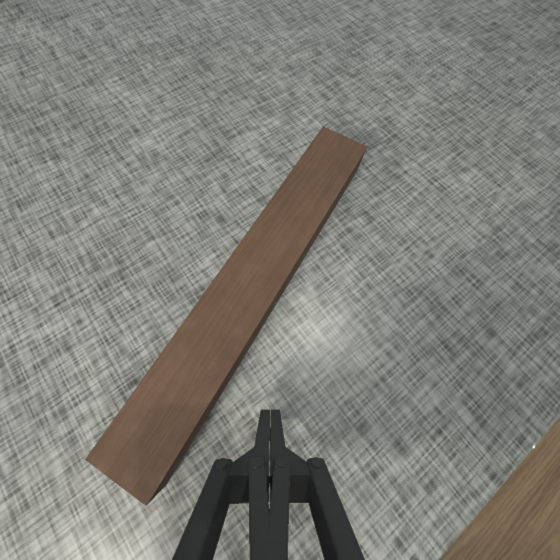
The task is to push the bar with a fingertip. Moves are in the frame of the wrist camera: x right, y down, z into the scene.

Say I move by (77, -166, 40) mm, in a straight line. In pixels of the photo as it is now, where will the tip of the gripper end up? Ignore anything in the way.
(382, 156)

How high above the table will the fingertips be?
32 mm

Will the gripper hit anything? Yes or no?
No

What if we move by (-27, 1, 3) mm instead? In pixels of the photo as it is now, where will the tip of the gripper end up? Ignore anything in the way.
(222, 420)
